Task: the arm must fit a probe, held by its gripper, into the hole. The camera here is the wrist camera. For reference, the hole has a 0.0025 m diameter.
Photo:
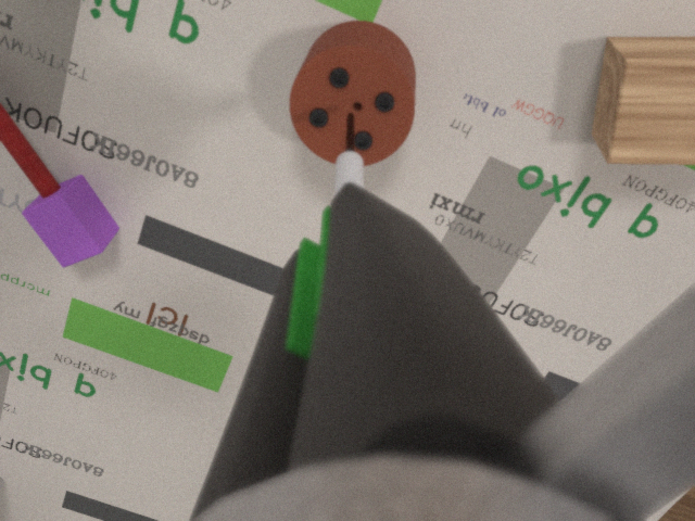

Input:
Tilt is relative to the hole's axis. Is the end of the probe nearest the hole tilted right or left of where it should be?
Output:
left
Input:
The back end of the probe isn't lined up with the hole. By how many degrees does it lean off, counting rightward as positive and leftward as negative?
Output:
+5°
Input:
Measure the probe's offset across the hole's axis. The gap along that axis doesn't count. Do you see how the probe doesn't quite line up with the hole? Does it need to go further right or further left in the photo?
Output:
It needs to go further right.
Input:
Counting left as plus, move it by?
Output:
-1 mm
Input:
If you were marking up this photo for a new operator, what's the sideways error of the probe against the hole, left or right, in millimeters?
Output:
Left, 1 mm
